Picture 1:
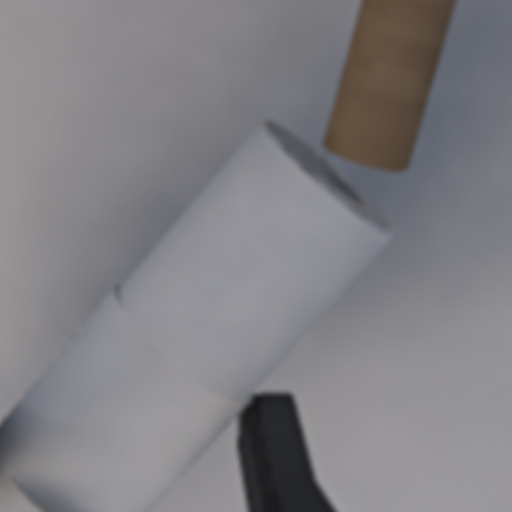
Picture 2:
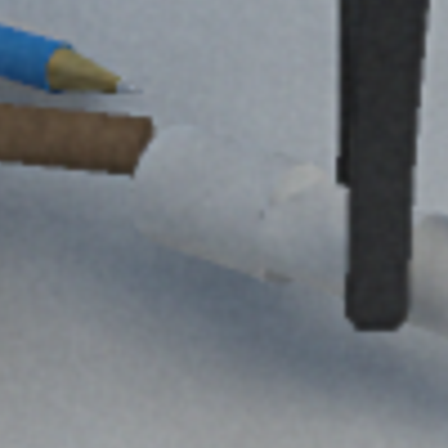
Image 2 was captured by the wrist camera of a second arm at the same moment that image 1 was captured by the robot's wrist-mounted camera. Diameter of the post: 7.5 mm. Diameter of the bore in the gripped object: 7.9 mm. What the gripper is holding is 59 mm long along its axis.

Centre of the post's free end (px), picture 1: [365, 155]
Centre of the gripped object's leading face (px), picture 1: [330, 175]
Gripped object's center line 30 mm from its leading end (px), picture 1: [112, 424]
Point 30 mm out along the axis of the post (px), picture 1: [272, 469]
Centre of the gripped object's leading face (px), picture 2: [168, 182]
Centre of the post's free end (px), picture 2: [146, 147]
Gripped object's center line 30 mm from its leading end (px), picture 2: [365, 248]
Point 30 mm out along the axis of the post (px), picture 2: [385, 173]
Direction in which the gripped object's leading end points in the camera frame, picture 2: [-0.77, -0.32, 0.56]
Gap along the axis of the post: 3.3 mm
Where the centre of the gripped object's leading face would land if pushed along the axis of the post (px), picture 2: [142, 179]
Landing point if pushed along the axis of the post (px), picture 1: [340, 139]
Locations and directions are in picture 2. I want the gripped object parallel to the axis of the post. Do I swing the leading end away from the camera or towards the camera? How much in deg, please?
Towards, 24°
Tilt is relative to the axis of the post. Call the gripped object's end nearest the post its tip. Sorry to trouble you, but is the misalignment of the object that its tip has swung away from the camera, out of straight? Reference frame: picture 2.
Yes
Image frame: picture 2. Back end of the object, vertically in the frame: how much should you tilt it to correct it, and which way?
10°, up
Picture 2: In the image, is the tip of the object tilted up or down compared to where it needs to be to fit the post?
up
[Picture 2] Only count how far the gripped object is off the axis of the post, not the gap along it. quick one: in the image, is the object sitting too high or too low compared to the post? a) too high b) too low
b
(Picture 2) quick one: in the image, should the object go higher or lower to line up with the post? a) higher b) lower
a
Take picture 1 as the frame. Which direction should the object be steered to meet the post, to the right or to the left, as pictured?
It should be steered to the right.
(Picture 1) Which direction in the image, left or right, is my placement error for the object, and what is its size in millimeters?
Left, 2.4 mm
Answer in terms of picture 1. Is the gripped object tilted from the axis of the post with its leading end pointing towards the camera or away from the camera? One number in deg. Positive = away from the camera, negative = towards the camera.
7
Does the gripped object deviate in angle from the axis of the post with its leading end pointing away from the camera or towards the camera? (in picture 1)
Away
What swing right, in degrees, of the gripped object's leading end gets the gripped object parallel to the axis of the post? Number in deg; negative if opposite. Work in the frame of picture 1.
-25
